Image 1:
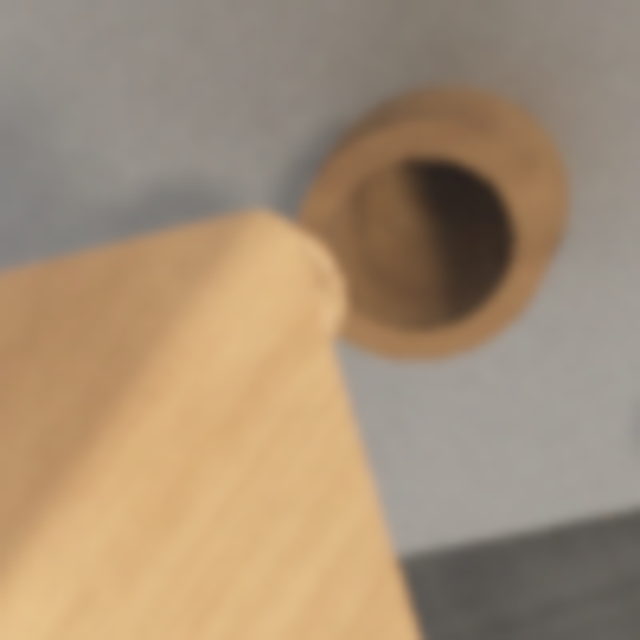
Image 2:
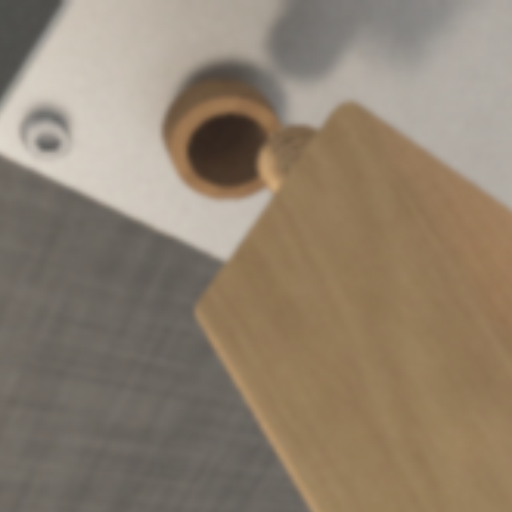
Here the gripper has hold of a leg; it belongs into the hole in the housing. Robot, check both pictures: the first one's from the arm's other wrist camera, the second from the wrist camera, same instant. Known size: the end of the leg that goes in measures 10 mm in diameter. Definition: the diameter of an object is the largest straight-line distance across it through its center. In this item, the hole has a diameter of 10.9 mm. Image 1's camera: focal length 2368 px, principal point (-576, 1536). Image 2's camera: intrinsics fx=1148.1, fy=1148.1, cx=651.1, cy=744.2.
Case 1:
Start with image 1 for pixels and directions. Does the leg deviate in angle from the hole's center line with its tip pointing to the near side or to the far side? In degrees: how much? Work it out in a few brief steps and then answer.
Tip at (266, 295)
30 mm back along its center line: (37, 627)
If it were straight, that would be at (93, 628)
The difference has a component of 24.5 px to the far side
At about 14.74 px/mm, that's 24.5 / 14.74 = 1.7 mm
Its back end leans asin(1.7 / 30) = 3° that way, so its tip points to the near side
Answer: 3° to the near side

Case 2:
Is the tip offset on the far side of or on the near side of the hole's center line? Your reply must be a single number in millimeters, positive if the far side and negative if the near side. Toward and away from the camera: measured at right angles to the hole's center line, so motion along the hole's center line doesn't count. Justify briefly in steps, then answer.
Image 1: tip at (266, 295), hole at (419, 247)
Image 2: tip at (294, 158), hole at (230, 151)
Let g be the gap along the axis, d the offset away from image 1's camera, and s the offset to the right in image 1
s ≈ -6.8 mm
In image 1 it looks 4.9 mm out along the axis: 0.55 g + 0.83 d + 0.03 s = 4.9
In image 2 it looks 3.1 mm out along the axis: 0.64 g - 0.76 d - 0.09 s = 3.1
Solving: g = 6.3 mm, d = 2.0 mm
Answer: 2.0

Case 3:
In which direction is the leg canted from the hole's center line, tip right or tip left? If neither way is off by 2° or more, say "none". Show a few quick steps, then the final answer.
Tip at (266, 295)
30 mm back along its center line: (37, 627)
If it were straight, that would be at (93, 628)
The difference has a component of 51.1 px left
At about 18.22 px/mm, that's 51.1 / 18.22 = 2.8 mm
Its back end leans asin(2.8 / 30) = 5° that way, so its tip points right
Answer: Right
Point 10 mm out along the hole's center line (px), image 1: (369, 350)
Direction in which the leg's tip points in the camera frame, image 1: [0.54, -0.78, 0.32]
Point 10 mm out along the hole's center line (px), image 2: (255, 206)
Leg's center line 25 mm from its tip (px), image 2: (380, 288)
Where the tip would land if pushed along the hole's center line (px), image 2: (278, 124)
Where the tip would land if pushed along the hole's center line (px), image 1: (299, 232)
